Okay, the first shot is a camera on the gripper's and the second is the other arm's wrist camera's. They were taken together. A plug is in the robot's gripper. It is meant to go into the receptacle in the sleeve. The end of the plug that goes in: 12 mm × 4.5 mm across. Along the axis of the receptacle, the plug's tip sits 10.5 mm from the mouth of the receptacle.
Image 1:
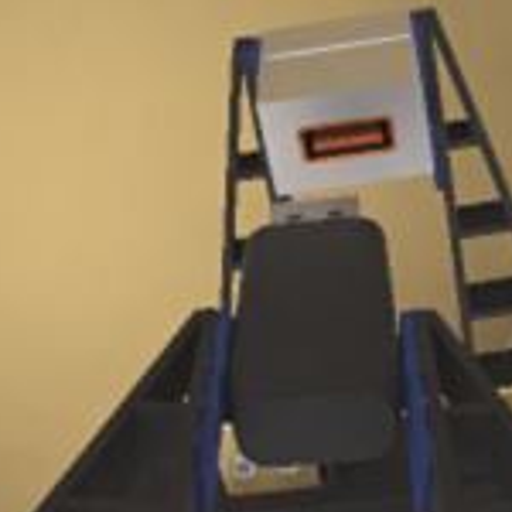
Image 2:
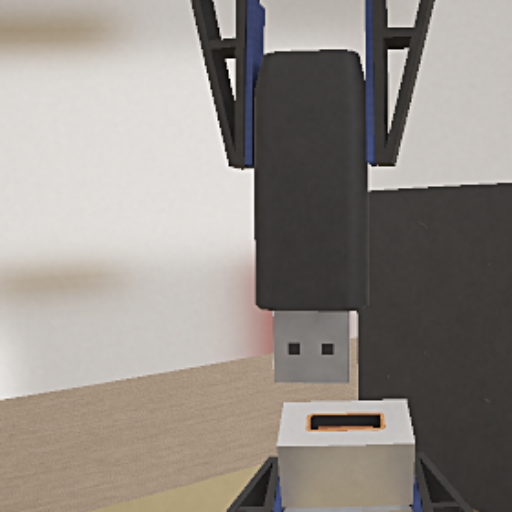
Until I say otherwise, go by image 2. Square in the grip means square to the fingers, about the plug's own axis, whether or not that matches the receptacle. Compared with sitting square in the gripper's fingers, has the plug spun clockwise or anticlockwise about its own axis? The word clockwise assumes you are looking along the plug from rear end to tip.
Anticlockwise
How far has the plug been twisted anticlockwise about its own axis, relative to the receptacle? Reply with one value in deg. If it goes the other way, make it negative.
-4
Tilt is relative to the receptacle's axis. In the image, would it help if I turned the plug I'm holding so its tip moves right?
Yes
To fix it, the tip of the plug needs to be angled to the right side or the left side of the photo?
It needs to be angled to the right side.
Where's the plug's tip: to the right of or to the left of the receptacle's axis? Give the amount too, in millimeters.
5 mm left
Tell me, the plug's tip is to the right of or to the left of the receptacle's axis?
Left
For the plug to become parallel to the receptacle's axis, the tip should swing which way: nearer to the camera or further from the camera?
Further
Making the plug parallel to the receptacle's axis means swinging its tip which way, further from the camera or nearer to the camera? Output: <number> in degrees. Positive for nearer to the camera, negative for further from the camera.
-12
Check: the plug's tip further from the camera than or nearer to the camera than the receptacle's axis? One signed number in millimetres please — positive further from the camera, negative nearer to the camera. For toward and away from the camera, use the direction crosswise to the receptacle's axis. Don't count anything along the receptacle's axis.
-4
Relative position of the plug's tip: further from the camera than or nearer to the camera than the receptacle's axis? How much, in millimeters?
4 mm nearer
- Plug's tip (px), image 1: (316, 213)
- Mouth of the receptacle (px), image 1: (347, 139)
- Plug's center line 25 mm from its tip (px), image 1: (315, 299)
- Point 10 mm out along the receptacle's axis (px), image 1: (349, 179)
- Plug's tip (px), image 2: (312, 380)
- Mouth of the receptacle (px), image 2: (345, 421)
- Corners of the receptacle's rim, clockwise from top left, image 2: (310, 415), (380, 413), (381, 428), (309, 429)
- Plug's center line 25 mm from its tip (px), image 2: (311, 225)
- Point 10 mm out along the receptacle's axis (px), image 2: (344, 370)
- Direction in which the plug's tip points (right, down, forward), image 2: [0.00, 0.99, 0.11]
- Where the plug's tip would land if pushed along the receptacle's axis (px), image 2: (315, 435)
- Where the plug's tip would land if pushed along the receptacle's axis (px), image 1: (315, 171)
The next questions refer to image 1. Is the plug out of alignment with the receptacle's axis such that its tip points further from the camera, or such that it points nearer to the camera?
Further
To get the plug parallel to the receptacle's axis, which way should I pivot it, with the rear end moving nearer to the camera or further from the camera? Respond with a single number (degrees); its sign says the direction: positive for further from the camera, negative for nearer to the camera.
12
